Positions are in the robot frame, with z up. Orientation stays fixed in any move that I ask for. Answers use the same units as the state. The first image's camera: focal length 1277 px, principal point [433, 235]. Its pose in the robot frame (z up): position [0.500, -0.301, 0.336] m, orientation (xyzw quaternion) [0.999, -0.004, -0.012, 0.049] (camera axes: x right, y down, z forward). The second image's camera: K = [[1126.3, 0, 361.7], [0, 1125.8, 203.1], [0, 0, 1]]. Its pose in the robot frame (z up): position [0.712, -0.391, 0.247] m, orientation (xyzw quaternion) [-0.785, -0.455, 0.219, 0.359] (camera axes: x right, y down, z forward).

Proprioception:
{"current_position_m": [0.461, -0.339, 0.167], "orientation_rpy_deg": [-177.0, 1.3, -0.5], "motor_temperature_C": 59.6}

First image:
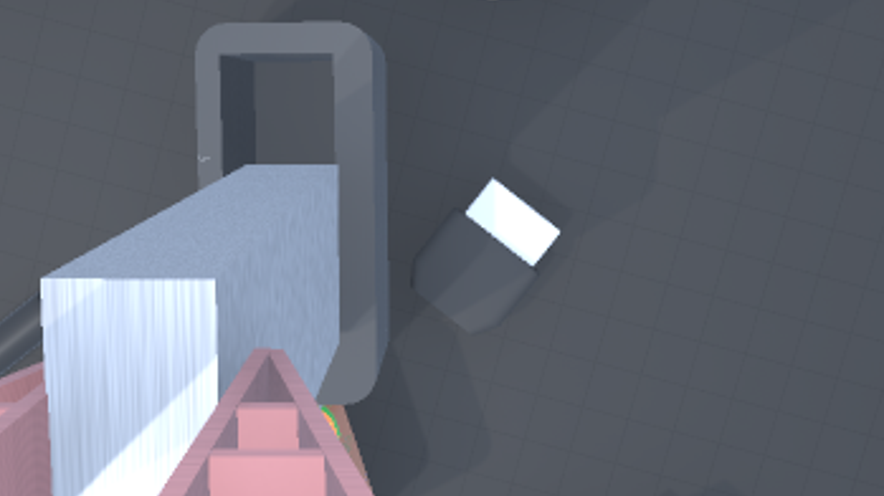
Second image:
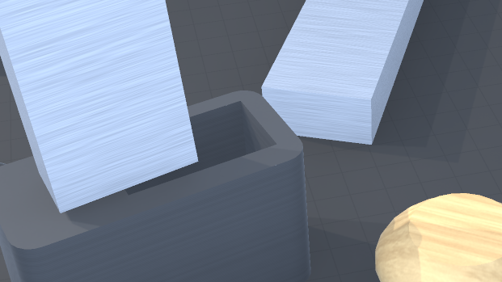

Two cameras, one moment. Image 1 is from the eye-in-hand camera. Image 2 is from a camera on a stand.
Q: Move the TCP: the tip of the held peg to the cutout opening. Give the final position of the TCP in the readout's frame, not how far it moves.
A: [0.457, -0.317, 0.164]

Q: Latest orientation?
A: [-177.0, 1.3, -0.5]
